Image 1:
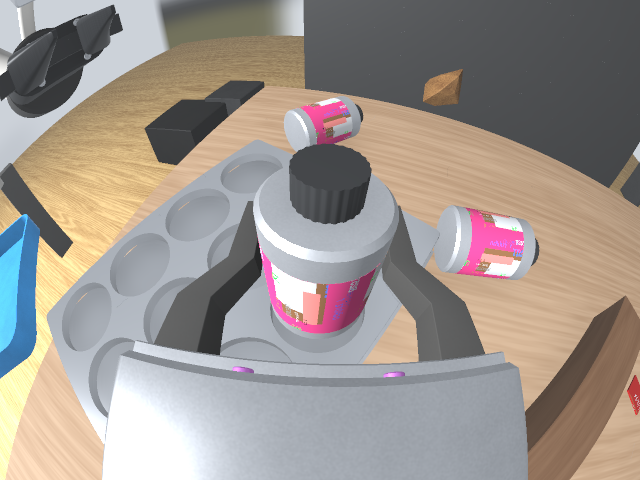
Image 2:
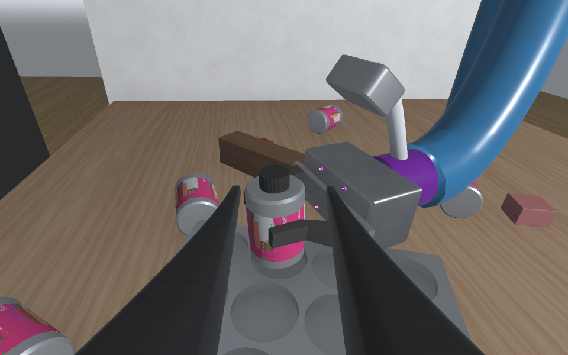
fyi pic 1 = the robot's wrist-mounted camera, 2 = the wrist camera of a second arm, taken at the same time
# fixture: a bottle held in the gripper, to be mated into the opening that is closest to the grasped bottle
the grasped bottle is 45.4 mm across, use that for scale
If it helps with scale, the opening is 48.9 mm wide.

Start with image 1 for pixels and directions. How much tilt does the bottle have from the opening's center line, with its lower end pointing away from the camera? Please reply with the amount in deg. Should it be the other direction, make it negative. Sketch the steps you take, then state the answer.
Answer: Lower end at [317, 296]
50 mm back along its center line: [324, 228]
If it were straight, that would be at [317, 233]
The difference has a component of 5.5 px away from the camera
At about 2.32 px/mm, that's 5.5 / 2.32 = 2.4 mm
Its rear end leans asin(2.4 / 50) = 3° that way, so its lower end points towards the camera
Answer: -3
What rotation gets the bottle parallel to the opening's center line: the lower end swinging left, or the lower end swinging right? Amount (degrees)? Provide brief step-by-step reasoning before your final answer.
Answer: Lower end at [317, 296]
50 mm back along its center line: [324, 228]
If it were straight, that would be at [317, 233]
The difference has a component of 6.5 px right
At about 2.96 px/mm, that's 6.5 / 2.96 = 2.2 mm
Its rear end leans asin(2.2 / 50) = 3° that way, so its lower end points left
Answer: right, 3 degrees
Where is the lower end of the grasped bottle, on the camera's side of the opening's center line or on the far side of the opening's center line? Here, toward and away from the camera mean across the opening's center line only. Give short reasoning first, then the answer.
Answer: Image 1: lower end at [317, 296], opening at [317, 306]
Image 2: lower end at [277, 250], opening at [279, 257]
Let g be the gap along the axis, d the offset away from image 1's camera, and s the offset to the right in image 1
s ≈ 0.0 mm
In image 1 it looks 5.0 mm out along the axis: 0.38 g + 0.92 d = 5.0
In image 2 it looks 5.2 mm out along the axis: 0.71 g - 0.33 d + 0.62 s = 5.2
Solving: g = 8.3 mm, d = 2.0 mm
Answer: far side
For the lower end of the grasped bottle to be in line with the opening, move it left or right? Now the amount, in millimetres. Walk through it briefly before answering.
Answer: Lower end at [317, 296], opening at [317, 306]
Gap along the axis ≈ 8.2 mm
Pushed straight in, it lands at [317, 303]
Its miss has a component of 0.0 px right
Scale that way ≈ 1.95 px/mm
Offset = 0.0 / 1.95 = 0.0 mm
Answer: 0.0 mm
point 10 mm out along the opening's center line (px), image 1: [317, 298]
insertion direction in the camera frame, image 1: [-0.01, 0.60, 0.80]
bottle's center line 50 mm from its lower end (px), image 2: [275, 201]
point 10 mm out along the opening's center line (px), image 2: [279, 248]
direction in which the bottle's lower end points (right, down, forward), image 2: [0.02, 0.87, 0.48]
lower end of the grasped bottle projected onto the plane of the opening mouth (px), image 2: [277, 257]
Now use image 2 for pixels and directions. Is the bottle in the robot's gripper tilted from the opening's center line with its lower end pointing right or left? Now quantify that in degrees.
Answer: right, 4 degrees
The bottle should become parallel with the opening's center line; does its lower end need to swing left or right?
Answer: left
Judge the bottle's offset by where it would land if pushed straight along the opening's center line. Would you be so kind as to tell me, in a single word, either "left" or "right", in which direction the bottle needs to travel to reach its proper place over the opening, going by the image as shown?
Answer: right
